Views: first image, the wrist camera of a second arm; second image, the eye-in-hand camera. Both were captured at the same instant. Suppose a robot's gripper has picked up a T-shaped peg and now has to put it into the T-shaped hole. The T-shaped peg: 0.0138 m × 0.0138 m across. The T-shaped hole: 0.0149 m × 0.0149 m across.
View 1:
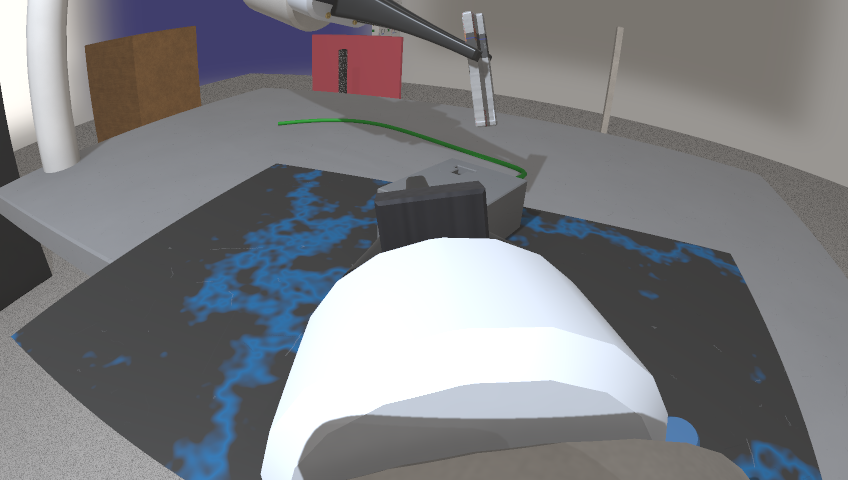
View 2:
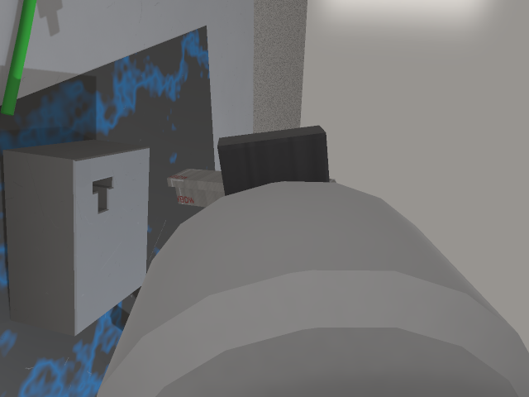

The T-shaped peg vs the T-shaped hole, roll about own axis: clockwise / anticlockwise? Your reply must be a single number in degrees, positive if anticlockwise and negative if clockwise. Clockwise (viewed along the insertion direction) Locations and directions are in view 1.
11
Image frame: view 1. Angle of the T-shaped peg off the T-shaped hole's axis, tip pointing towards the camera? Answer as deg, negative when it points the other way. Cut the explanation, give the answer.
14
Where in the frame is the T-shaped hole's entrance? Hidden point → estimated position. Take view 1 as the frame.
(460, 170)
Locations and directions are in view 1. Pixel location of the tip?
(484, 126)
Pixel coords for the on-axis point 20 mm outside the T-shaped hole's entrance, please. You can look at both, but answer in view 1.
(463, 142)
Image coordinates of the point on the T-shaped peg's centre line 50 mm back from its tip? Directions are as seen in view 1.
(475, 51)
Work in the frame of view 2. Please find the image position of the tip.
(178, 187)
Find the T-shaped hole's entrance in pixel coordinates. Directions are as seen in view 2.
(103, 195)
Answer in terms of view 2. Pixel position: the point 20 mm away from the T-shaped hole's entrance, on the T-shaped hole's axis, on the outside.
(142, 201)
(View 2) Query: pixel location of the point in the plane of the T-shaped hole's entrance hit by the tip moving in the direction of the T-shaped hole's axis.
(117, 178)
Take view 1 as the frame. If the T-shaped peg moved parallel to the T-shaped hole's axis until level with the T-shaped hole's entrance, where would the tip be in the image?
(479, 172)
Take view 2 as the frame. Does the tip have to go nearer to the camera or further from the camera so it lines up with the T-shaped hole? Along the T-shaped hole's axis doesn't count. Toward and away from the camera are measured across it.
Nearer
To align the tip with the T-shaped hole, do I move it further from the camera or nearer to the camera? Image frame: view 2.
Nearer
